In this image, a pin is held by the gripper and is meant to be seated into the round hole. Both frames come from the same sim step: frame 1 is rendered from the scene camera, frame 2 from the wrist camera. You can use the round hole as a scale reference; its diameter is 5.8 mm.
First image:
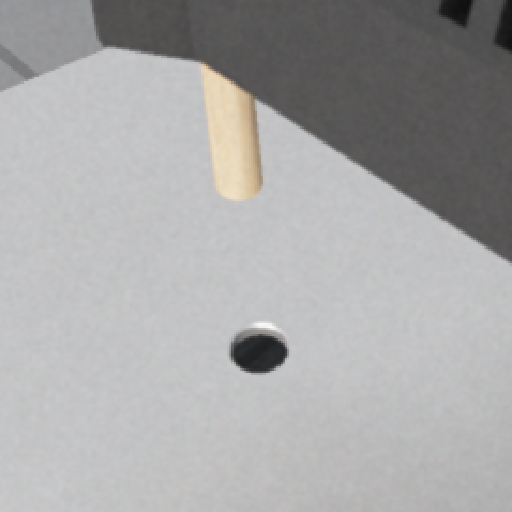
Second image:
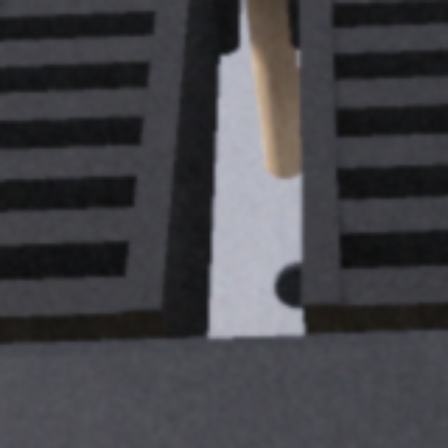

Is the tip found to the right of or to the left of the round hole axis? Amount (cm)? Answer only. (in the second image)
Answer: 0.03 cm right
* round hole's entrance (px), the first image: (259, 348)
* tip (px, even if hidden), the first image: (239, 185)
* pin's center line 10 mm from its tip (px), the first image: (231, 111)
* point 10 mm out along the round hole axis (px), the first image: (252, 286)
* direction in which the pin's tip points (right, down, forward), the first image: [-0.03, 0.55, 0.83]
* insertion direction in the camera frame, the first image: [-0.04, 0.54, 0.84]
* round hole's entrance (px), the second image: (298, 284)
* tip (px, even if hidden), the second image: (286, 164)
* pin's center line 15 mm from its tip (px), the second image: (276, 75)
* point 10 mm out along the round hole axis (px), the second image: (293, 240)
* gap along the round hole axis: 2.47 cm
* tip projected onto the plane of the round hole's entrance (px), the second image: (301, 281)
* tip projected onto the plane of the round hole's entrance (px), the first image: (256, 345)
